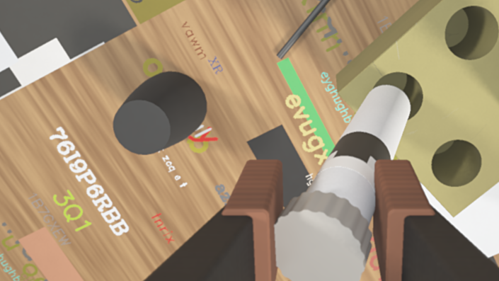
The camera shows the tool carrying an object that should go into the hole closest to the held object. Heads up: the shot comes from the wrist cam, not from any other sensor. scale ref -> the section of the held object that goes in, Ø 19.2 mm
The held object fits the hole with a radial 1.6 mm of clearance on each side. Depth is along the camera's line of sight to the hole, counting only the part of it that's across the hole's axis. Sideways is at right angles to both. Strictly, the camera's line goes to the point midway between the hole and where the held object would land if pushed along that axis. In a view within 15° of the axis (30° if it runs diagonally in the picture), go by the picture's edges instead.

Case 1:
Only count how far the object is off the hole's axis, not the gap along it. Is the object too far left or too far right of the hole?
left
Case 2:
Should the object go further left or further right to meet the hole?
right
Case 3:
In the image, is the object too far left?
Yes
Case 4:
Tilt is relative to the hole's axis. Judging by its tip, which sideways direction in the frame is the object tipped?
Right
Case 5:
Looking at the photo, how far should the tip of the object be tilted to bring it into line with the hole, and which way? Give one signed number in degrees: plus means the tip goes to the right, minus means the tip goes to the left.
-18°
